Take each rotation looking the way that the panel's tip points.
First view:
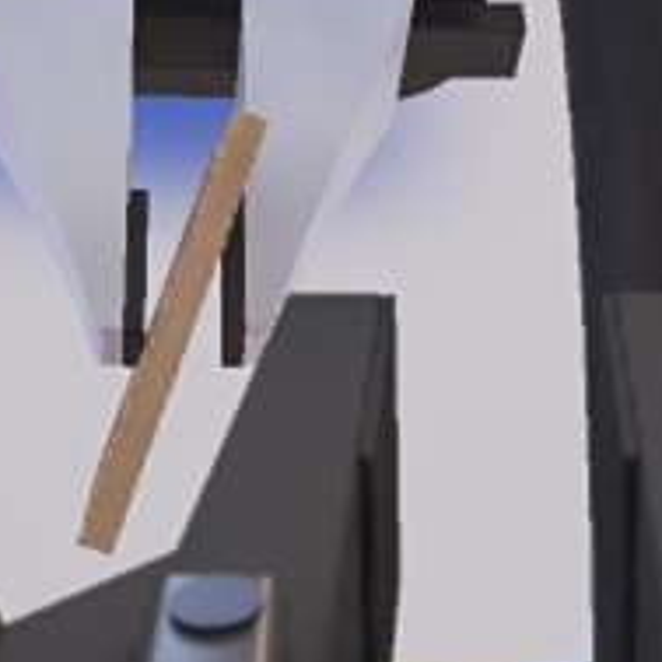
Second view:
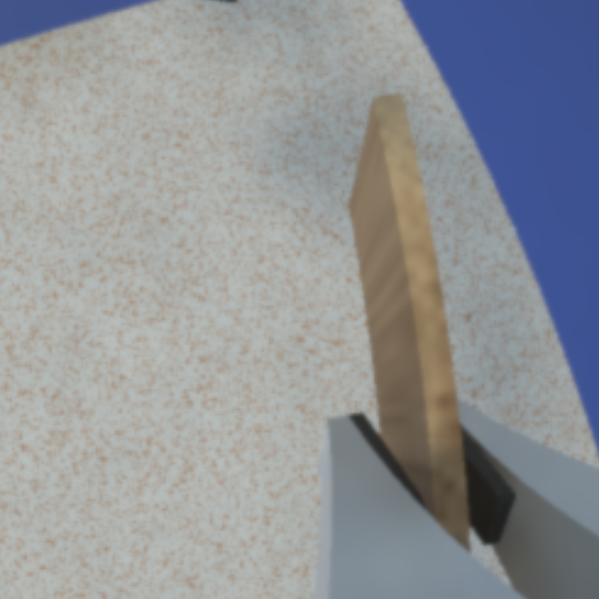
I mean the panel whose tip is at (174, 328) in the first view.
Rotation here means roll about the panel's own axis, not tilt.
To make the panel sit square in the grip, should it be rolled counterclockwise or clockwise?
clockwise
